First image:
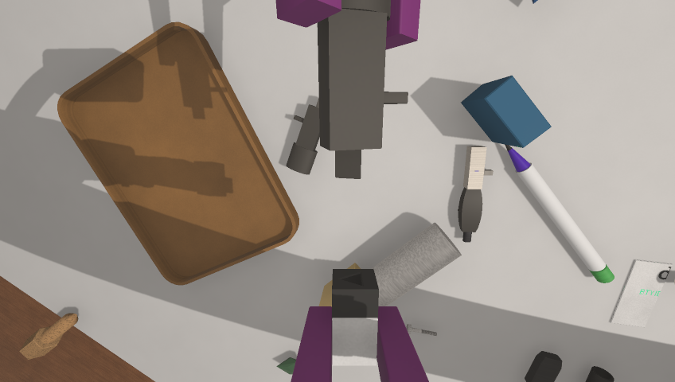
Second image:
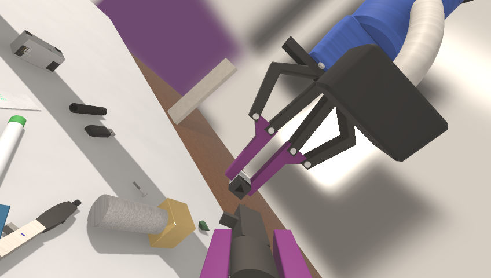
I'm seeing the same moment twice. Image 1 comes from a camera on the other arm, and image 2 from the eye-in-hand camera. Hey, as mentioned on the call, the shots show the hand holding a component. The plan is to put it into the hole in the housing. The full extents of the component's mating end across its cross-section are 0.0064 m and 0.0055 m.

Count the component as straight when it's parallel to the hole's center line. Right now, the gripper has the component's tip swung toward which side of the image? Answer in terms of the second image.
Left
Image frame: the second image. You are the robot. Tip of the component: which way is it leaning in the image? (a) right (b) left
b
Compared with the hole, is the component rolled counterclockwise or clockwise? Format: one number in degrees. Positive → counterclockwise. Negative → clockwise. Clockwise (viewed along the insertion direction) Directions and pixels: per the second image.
16
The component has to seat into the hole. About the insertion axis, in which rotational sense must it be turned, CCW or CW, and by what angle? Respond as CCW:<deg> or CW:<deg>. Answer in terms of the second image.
CW:16
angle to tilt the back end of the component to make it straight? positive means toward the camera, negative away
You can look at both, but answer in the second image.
-3°
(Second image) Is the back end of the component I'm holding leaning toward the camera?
Yes.
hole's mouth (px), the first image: [354, 278]
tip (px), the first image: [349, 176]
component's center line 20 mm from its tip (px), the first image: [350, 92]
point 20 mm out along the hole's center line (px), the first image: [355, 210]
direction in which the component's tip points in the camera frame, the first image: [0.00, 0.96, 0.28]
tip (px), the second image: [244, 209]
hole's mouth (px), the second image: [239, 189]
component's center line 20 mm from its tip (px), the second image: [247, 229]
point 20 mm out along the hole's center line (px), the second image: [239, 202]
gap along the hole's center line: 29 mm
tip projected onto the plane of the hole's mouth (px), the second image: [243, 188]
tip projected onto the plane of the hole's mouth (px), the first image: [348, 283]
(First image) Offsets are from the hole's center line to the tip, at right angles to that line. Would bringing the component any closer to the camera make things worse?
Yes
